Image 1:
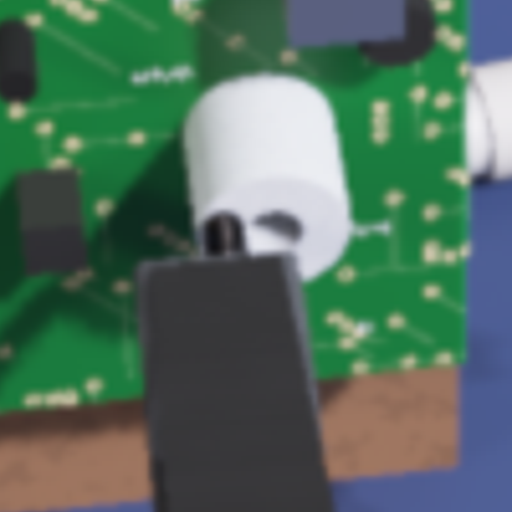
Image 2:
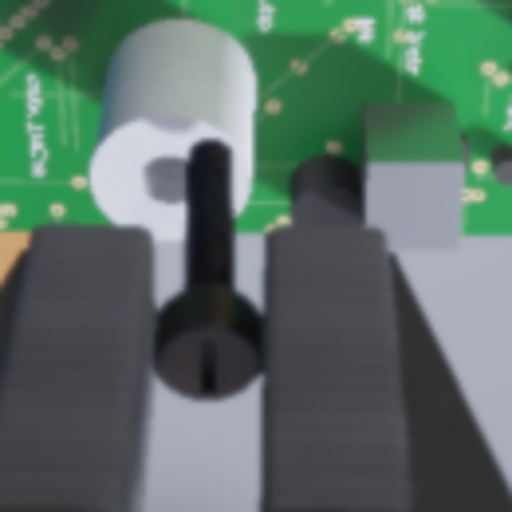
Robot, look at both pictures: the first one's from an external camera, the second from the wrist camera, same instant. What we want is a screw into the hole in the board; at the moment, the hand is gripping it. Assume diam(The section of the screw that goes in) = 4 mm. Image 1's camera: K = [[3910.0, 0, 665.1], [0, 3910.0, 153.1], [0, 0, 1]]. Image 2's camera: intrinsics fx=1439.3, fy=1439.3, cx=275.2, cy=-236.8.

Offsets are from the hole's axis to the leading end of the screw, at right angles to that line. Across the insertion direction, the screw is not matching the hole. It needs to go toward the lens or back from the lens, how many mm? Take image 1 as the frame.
Back from the lens, 3.8 mm.
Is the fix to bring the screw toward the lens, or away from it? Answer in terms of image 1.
Away from the lens, 3.8 mm.
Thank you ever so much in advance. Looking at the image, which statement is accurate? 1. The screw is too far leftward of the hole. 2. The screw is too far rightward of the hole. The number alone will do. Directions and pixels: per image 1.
1
